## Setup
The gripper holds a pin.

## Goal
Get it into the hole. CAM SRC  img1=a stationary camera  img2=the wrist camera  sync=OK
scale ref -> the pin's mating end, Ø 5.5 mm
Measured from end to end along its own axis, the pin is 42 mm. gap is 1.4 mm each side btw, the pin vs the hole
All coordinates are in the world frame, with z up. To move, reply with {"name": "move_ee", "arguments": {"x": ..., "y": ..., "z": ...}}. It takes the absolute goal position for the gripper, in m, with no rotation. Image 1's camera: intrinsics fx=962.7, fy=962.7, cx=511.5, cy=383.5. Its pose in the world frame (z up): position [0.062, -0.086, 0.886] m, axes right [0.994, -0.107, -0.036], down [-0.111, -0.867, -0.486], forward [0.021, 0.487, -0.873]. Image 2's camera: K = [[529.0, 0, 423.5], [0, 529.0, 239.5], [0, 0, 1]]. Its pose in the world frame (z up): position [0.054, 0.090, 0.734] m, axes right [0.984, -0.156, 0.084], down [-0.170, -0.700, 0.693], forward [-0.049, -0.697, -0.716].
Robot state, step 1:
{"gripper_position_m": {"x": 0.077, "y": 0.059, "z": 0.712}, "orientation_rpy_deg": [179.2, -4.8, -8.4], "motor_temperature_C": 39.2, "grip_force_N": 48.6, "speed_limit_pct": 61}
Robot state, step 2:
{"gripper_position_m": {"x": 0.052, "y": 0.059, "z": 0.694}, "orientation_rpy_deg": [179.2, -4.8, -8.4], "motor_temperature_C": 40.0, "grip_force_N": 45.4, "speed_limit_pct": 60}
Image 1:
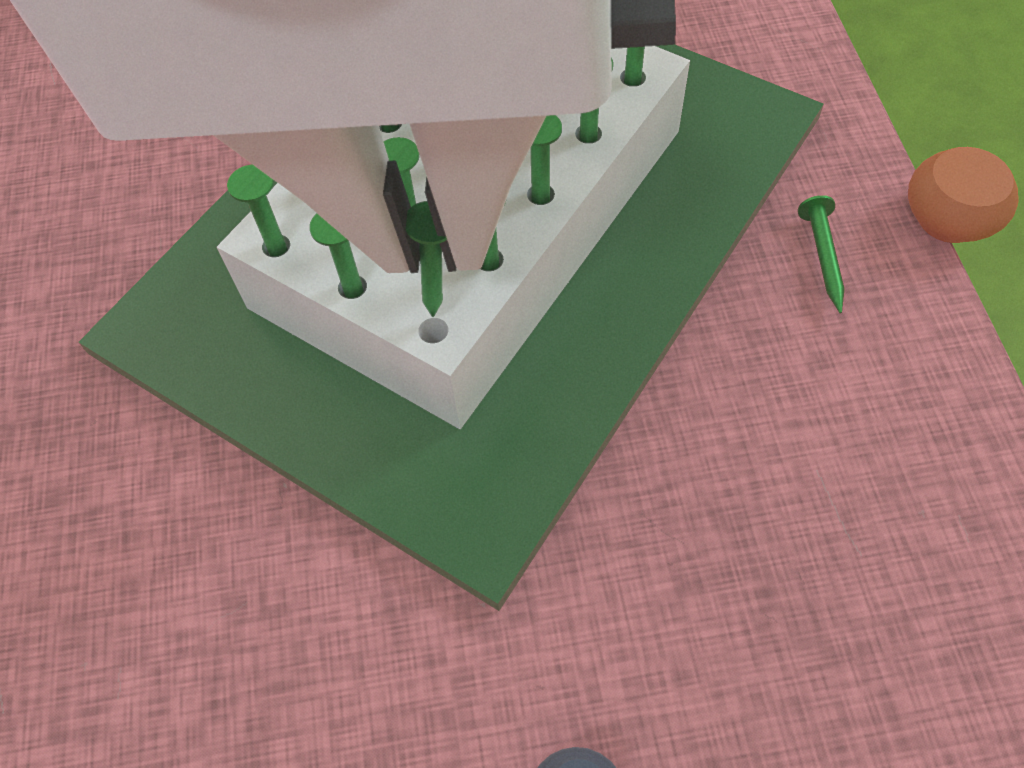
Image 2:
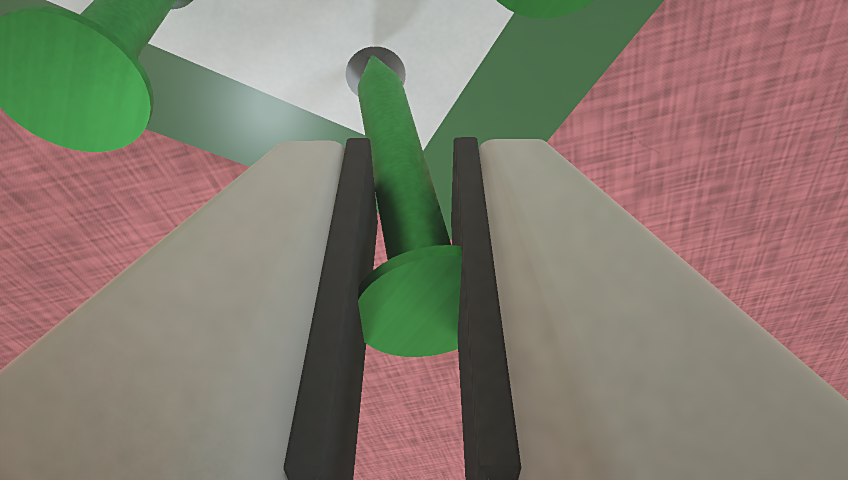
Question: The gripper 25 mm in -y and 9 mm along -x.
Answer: {"name": "move_ee", "arguments": {"x": 0.043, "y": 0.034, "z": 0.694}}
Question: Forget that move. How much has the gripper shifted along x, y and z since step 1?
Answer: {"x": -0.025, "y": 0.000, "z": -0.018}
